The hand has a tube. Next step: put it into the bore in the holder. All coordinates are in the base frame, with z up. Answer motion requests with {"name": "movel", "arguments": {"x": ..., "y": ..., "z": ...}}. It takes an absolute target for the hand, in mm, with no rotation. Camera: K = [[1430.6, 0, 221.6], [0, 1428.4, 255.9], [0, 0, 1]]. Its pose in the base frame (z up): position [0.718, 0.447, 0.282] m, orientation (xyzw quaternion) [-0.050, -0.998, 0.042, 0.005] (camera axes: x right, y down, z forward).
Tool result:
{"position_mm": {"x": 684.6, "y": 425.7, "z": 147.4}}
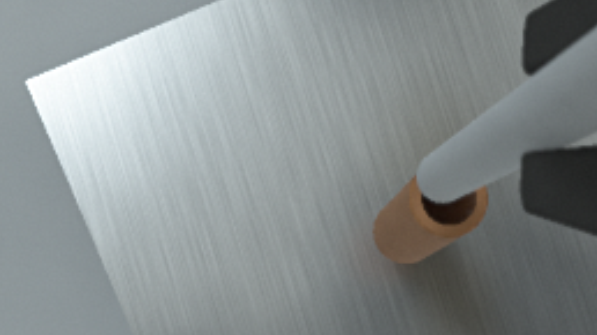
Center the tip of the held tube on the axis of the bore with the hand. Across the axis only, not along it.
{"name": "movel", "arguments": {"x": 683.1, "y": 428.2, "z": 147.4}}
